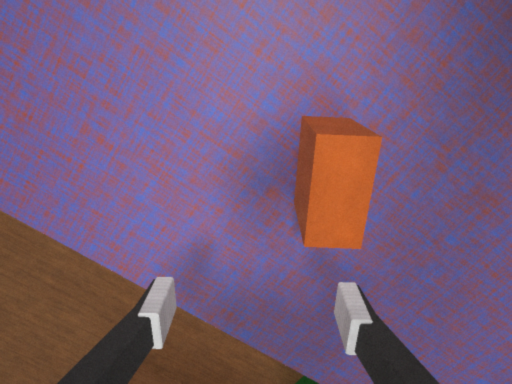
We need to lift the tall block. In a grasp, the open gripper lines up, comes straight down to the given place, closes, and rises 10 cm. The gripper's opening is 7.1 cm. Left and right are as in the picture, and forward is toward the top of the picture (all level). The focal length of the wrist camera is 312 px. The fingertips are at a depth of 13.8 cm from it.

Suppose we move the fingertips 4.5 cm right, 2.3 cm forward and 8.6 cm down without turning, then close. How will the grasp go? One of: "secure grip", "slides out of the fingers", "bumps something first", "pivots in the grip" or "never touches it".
secure grip

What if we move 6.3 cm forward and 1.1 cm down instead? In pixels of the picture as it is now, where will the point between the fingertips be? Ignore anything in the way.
[255, 150]

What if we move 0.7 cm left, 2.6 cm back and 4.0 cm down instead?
[244, 284]

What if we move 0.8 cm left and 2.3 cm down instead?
[240, 264]

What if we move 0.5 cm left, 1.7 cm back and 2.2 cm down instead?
[247, 294]

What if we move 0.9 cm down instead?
[255, 282]

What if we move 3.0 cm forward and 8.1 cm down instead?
[257, 172]

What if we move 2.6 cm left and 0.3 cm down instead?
[197, 290]
